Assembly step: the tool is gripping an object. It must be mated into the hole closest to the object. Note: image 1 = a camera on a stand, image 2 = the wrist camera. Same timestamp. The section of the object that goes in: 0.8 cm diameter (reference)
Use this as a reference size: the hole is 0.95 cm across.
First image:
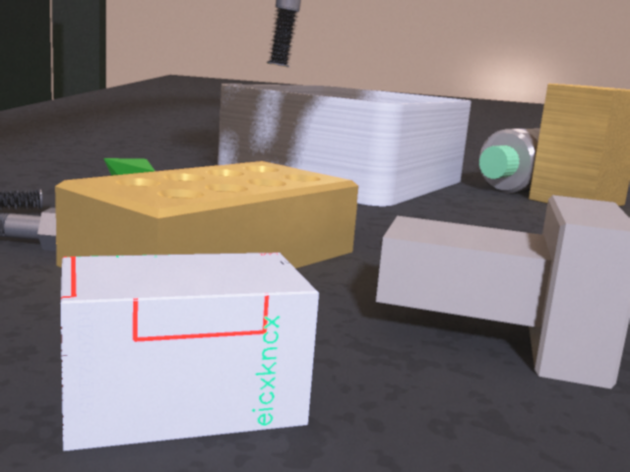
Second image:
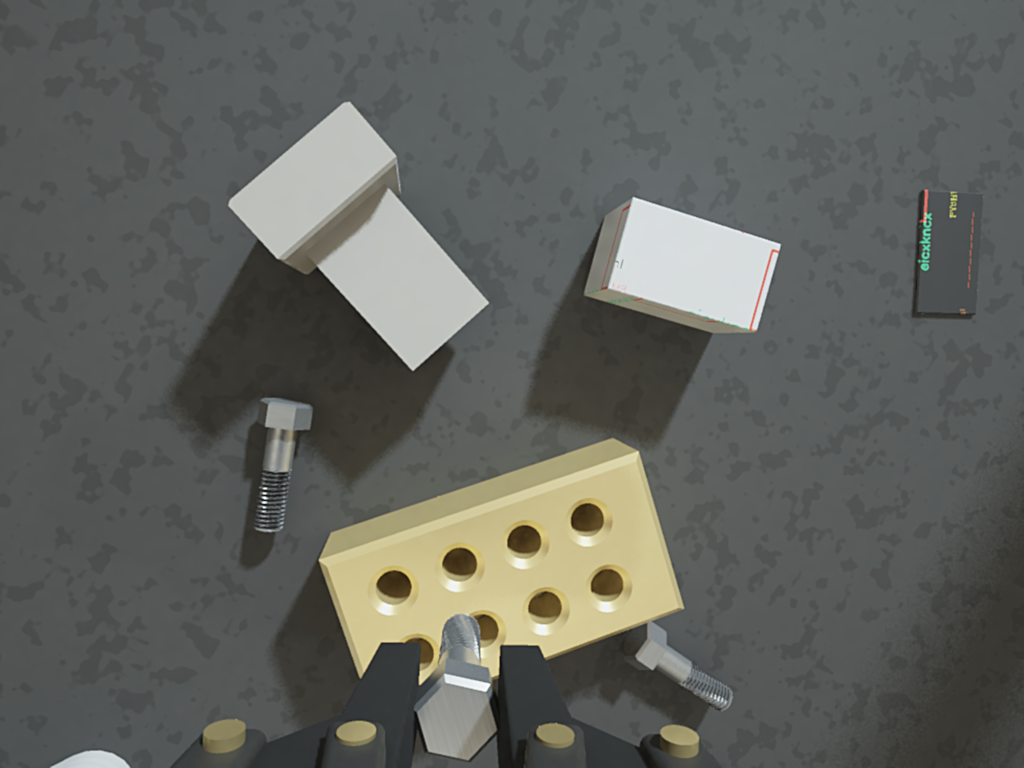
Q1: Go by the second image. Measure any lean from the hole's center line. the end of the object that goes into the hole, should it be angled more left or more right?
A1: left
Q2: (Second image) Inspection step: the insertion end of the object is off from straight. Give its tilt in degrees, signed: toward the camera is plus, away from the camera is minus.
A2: -4°
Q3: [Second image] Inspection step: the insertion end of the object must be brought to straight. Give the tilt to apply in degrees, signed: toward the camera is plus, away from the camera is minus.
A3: 4°
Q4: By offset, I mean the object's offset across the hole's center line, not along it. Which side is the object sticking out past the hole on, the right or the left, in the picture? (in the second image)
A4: left
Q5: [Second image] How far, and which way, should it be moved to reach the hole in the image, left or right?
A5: 2.1 mm right
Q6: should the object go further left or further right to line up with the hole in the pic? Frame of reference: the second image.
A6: further right
